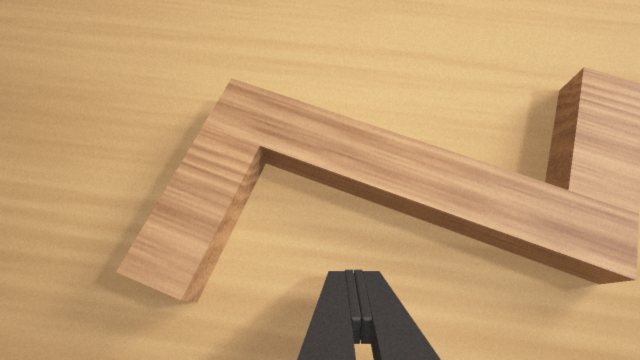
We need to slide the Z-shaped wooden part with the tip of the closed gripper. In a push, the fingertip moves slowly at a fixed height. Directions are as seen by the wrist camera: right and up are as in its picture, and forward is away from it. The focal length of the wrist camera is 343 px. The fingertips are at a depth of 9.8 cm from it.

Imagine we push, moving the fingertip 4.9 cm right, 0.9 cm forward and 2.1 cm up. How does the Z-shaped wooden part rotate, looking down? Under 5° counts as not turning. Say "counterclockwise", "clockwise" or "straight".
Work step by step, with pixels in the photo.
The push goes from (353, 280) to (506, 206).
In the photo, it goes mostly right.
The center of mass is at (405, 175).
The push's line passes below the center of mass.
Pushing right, below the center of mass, turns it counterclockwise.
Answer: counterclockwise

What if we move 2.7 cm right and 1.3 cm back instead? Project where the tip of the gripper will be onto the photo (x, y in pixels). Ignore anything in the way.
(464, 295)
